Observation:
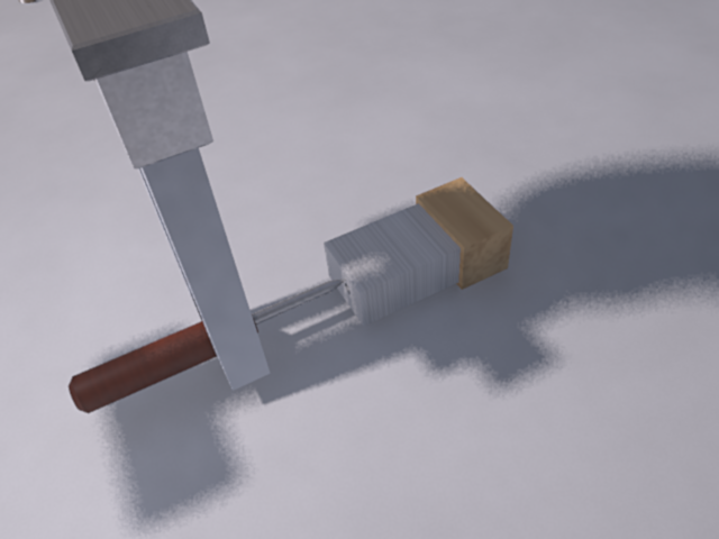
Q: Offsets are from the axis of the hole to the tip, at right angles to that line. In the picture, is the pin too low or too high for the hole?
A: It's too high in the picture.
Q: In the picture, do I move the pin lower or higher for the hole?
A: Move it lower in the picture.
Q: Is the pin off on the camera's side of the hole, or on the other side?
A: the camera's side
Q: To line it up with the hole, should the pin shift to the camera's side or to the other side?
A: the other side
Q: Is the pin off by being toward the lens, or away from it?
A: Toward the lens, 3 mm.
